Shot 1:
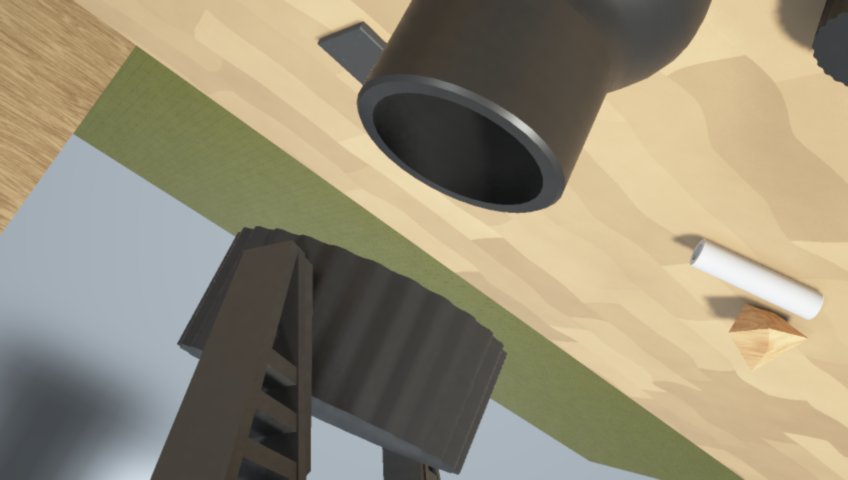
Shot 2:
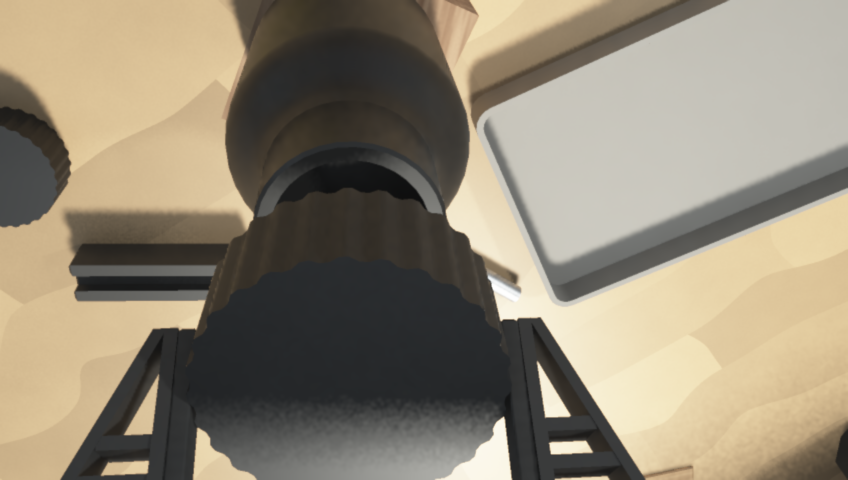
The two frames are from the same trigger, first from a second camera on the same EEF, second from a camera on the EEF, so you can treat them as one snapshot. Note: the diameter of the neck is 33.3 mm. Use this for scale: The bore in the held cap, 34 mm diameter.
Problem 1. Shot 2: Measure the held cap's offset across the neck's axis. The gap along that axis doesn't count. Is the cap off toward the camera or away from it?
toward
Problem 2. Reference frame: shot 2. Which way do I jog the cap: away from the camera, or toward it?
away
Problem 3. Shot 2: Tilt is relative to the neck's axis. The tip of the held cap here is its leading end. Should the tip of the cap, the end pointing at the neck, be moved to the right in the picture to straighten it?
No
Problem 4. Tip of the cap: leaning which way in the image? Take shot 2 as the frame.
Right
